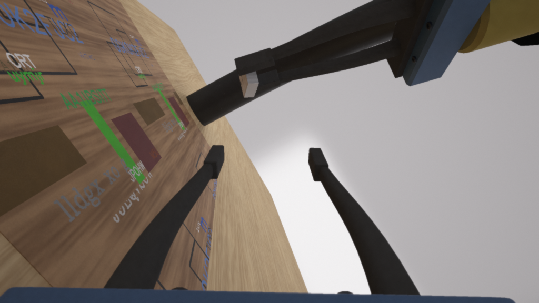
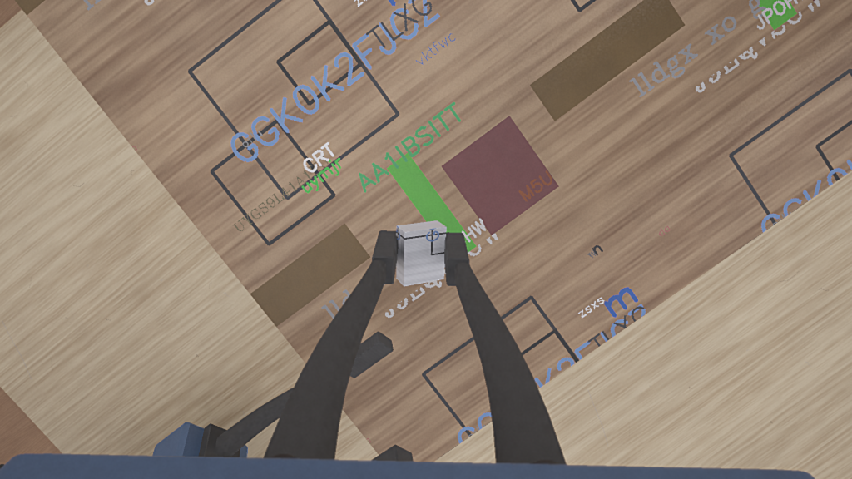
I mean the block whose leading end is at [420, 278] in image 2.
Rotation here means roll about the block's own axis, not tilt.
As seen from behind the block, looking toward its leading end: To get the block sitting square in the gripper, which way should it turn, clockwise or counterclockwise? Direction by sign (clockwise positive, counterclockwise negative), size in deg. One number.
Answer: 25
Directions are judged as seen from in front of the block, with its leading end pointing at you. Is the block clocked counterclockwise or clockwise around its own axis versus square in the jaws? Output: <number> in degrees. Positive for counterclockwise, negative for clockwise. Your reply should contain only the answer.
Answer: -25
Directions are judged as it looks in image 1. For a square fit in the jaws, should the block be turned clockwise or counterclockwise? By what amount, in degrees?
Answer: counterclockwise, 25°
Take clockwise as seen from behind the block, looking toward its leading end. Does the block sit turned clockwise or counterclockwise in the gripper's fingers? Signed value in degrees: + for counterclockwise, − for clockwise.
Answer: 25
